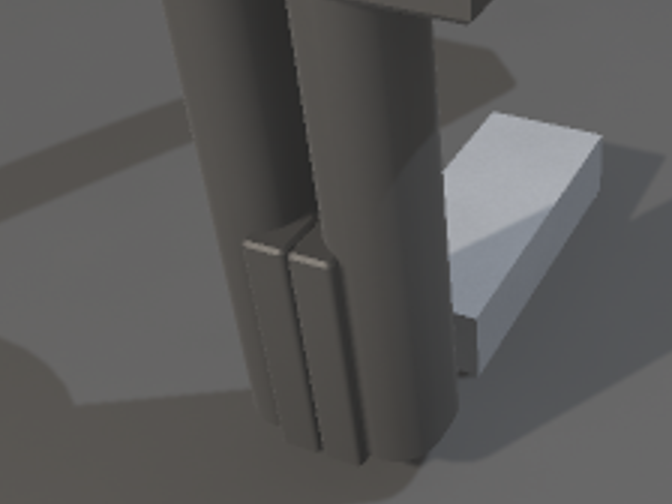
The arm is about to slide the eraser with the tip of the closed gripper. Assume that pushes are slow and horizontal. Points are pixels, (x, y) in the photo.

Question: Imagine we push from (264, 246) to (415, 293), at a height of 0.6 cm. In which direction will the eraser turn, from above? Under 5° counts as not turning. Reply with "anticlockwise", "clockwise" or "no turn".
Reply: anticlockwise
